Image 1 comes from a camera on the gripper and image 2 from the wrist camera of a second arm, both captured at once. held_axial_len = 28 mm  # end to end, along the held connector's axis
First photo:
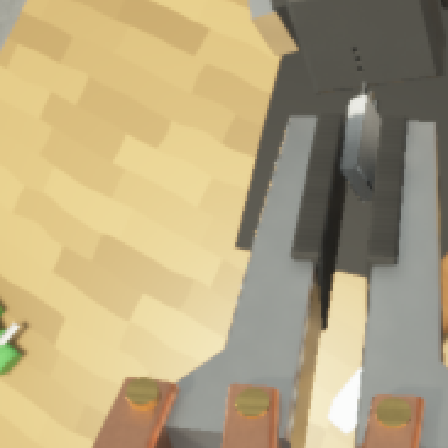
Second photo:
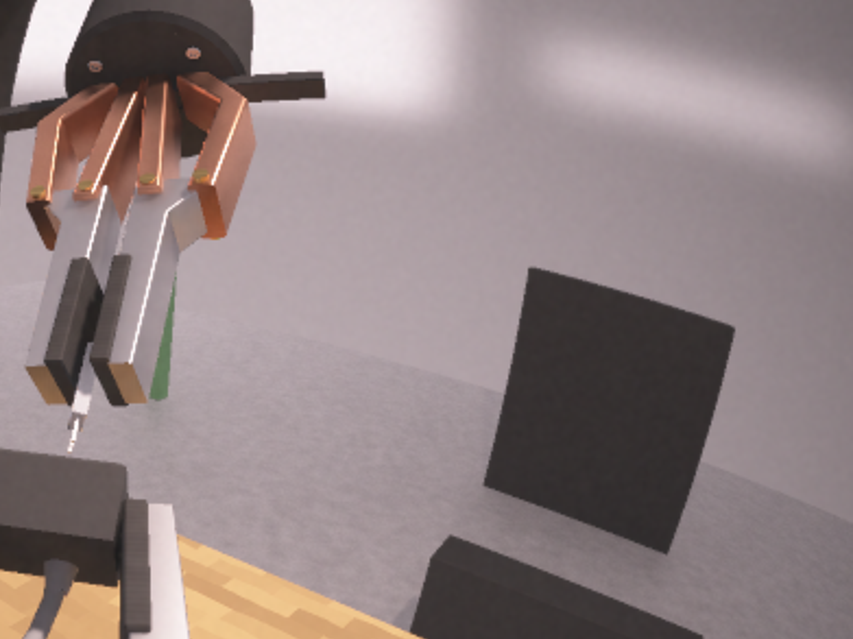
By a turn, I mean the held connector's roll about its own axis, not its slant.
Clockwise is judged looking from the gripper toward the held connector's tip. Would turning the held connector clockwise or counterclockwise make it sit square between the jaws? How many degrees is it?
clockwise, 26.4 deg

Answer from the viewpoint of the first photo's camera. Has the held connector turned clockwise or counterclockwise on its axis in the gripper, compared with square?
counterclockwise

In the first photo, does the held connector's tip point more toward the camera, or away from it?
away

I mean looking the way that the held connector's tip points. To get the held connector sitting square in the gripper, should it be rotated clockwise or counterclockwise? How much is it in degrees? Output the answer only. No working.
clockwise, 26.4 deg

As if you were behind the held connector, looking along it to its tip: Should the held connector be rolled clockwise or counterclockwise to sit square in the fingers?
clockwise
